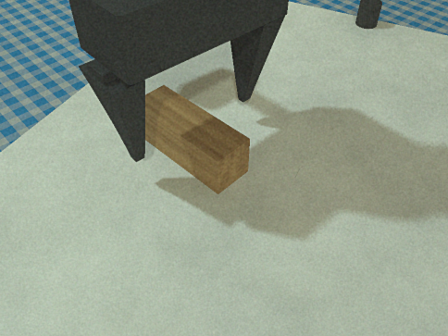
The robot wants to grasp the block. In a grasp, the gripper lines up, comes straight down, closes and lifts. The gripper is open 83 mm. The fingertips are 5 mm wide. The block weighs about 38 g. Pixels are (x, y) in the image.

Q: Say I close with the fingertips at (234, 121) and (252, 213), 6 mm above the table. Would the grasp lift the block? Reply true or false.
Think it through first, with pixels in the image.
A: Way in: clear.
The fingers overlap it by 22 mm from their tips.
They meet a corner or a slope.
That's too steep for friction to hold.
Answer: false
